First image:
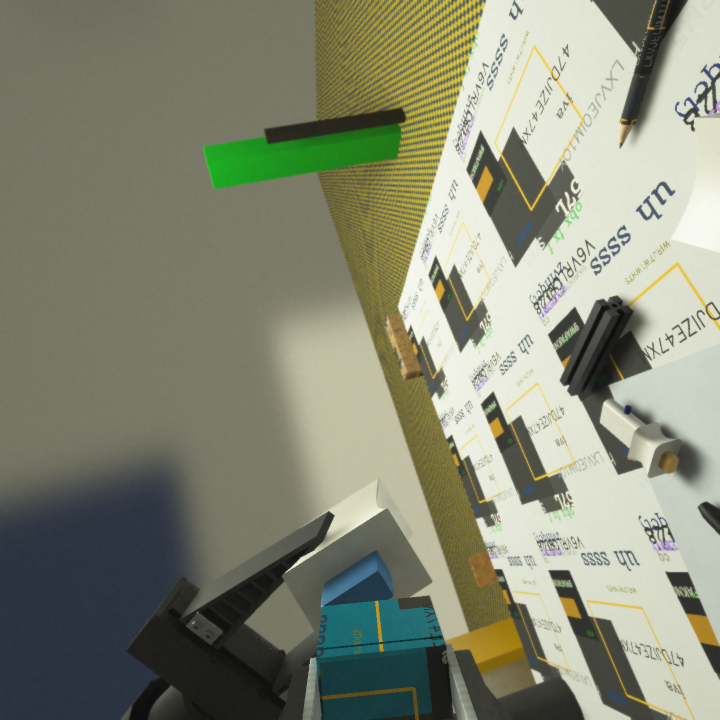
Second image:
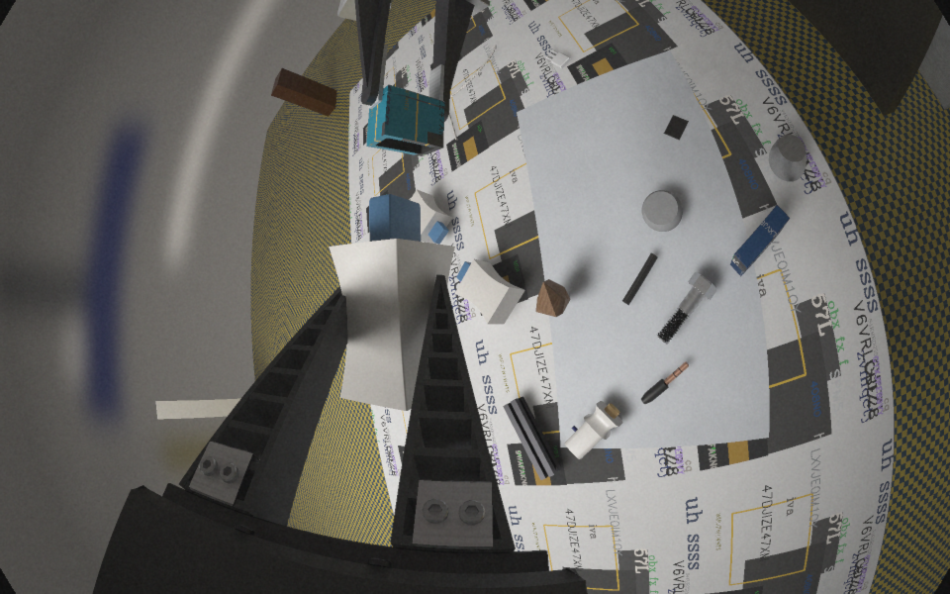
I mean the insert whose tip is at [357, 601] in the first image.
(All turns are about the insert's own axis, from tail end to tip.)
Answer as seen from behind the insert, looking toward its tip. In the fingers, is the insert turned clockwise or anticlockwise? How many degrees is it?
anticlockwise, 21°
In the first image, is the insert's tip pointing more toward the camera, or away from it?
toward
